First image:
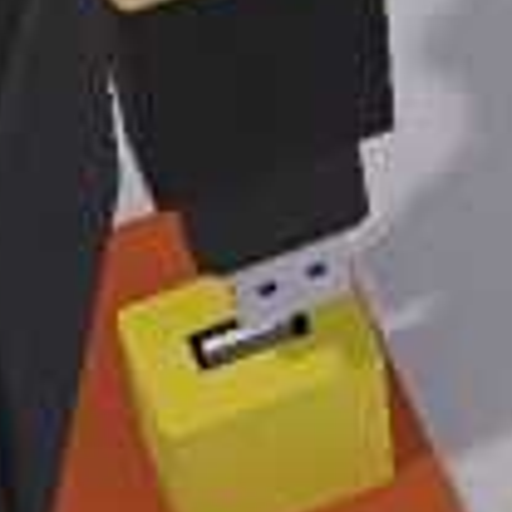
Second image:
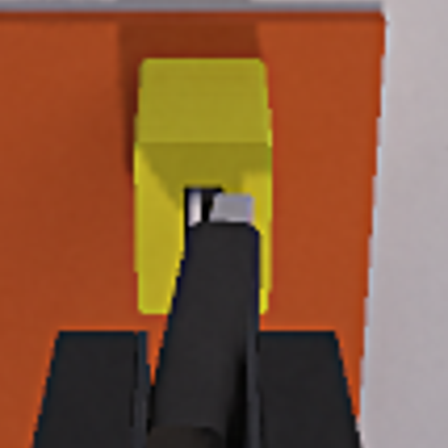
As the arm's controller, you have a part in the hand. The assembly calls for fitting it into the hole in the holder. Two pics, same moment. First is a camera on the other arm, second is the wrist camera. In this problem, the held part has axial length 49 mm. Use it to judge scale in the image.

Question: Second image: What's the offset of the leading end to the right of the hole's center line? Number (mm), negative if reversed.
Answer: 3.7
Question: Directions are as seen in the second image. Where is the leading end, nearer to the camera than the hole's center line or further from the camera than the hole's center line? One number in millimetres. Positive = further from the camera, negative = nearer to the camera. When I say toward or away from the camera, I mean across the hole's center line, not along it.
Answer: -4.1
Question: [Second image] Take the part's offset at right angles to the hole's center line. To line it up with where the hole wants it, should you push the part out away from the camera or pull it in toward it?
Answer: Push out
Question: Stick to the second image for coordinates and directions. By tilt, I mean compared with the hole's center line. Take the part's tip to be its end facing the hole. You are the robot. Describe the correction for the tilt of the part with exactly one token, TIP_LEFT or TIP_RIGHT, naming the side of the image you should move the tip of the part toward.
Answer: TIP_LEFT
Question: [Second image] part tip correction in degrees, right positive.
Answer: -6
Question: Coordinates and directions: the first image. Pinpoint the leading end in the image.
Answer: [291, 297]
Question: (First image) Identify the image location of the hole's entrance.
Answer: [249, 334]
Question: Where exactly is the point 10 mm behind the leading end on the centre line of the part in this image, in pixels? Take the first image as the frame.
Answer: [279, 237]
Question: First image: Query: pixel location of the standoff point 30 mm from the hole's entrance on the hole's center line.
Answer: [223, 176]
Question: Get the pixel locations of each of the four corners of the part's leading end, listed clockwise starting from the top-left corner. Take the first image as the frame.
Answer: [229, 302], [338, 261], [353, 292], [244, 334]
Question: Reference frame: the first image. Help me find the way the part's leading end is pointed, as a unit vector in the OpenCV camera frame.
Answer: [0.05, 0.69, 0.72]
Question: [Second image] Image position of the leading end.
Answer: [233, 238]
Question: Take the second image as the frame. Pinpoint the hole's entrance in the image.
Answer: [203, 231]
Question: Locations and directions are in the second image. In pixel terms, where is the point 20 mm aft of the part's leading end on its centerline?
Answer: [217, 327]
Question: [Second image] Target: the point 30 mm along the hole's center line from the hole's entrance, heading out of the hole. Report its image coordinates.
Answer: [204, 359]
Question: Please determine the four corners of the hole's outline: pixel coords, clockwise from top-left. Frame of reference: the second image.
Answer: [183, 186], [224, 186], [223, 274], [183, 274]
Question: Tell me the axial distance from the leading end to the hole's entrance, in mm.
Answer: 9.9
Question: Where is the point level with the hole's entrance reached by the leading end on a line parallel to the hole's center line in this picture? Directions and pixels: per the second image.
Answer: [232, 200]
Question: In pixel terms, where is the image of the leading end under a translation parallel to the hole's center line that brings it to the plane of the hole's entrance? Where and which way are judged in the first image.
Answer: [298, 346]
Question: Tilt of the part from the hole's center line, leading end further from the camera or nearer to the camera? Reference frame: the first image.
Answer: Nearer
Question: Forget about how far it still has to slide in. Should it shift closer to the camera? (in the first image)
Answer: No
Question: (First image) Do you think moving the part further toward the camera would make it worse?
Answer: Yes
